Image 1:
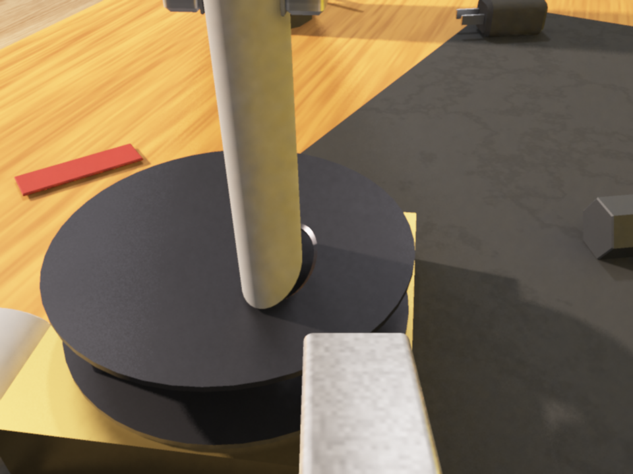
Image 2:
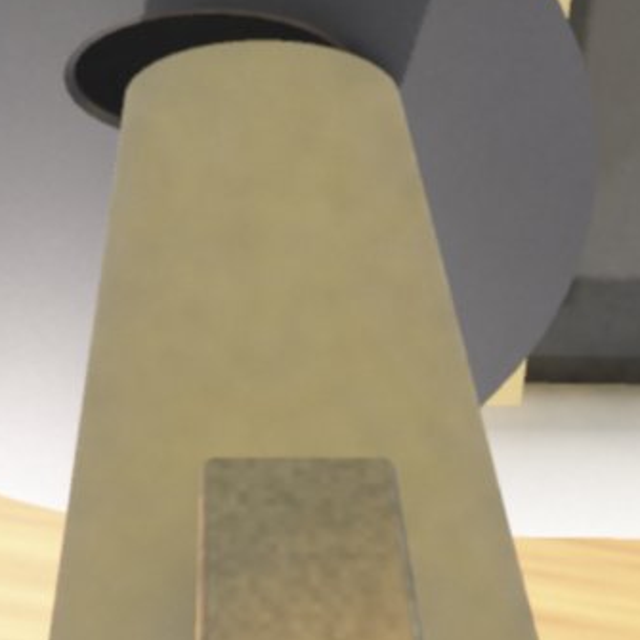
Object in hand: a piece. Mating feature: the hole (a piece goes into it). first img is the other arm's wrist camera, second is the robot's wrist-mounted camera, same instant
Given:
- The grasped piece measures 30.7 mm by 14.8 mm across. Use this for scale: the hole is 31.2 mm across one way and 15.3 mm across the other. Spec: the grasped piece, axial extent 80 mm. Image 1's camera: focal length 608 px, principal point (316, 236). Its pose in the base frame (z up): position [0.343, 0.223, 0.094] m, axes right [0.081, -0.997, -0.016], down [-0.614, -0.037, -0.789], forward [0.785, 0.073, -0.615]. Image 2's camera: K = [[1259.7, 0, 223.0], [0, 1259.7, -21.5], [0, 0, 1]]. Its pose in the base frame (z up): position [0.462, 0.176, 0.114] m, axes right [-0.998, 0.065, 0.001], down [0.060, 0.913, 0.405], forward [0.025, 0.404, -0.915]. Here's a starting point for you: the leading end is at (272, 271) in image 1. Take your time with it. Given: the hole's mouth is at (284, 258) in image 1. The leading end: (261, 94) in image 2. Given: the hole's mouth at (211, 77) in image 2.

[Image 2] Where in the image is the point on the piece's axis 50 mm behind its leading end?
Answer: (280, 417)
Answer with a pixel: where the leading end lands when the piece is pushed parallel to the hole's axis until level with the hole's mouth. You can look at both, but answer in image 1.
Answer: (272, 271)
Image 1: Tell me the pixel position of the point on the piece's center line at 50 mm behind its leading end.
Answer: (257, 93)
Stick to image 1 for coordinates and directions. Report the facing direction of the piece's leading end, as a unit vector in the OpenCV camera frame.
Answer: [0.02, 0.79, 0.61]
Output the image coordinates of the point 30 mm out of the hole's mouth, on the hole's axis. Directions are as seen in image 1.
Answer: (278, 162)
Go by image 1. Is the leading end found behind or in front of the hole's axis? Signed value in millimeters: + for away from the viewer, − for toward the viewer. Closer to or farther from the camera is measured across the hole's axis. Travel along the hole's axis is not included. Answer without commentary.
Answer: -5
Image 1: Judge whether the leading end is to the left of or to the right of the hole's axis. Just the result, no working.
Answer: Left
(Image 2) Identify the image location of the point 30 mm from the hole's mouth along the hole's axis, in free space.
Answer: (208, 235)
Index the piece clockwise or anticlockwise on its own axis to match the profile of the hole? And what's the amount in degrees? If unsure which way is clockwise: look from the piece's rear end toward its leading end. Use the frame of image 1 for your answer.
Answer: 0 degrees
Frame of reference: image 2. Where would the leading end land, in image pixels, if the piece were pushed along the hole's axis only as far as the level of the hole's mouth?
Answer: (261, 93)
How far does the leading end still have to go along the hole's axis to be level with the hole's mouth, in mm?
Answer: 0 mm
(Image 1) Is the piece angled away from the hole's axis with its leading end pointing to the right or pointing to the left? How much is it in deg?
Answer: 0 degrees
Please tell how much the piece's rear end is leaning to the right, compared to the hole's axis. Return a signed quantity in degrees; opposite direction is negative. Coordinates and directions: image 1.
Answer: 0
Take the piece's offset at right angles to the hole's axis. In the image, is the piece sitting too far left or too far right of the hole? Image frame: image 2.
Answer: Right
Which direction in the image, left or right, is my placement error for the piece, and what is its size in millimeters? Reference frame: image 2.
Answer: Right, 6 mm
